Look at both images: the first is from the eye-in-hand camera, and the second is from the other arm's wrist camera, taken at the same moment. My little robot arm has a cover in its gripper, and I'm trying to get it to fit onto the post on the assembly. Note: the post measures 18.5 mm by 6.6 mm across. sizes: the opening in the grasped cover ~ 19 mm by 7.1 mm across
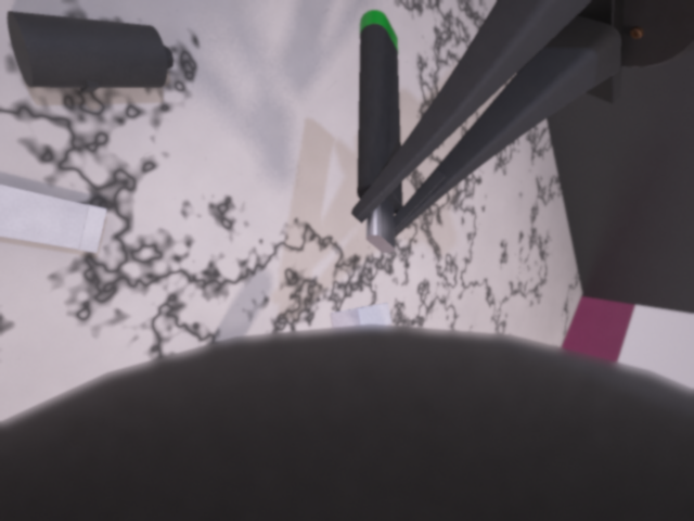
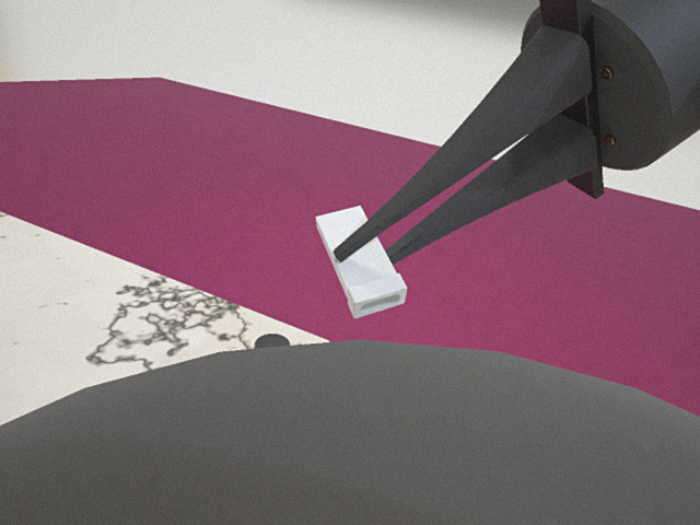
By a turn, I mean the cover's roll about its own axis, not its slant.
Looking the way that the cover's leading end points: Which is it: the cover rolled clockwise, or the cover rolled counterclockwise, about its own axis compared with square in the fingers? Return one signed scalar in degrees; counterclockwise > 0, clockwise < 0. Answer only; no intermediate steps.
+27

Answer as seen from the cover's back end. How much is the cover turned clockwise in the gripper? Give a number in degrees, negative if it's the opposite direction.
-27
